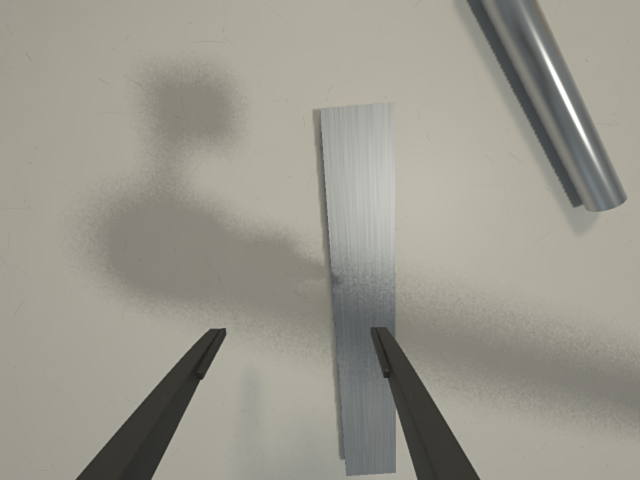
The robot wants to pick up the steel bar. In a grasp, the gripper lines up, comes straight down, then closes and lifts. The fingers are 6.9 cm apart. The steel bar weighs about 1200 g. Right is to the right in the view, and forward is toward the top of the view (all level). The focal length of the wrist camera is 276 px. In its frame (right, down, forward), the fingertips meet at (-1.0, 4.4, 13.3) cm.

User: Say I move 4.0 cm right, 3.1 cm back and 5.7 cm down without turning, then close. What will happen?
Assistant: It's held firmly, and lifts cleanly.

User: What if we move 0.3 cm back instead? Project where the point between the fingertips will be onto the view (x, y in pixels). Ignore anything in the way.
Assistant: (298, 335)

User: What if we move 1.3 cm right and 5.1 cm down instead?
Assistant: (323, 285)

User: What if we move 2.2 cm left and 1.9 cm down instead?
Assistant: (261, 310)

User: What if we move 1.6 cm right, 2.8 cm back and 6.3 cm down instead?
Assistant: (326, 313)

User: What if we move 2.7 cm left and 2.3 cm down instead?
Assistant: (252, 306)

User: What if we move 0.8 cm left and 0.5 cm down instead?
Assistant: (283, 325)

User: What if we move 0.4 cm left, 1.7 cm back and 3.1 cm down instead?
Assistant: (295, 324)
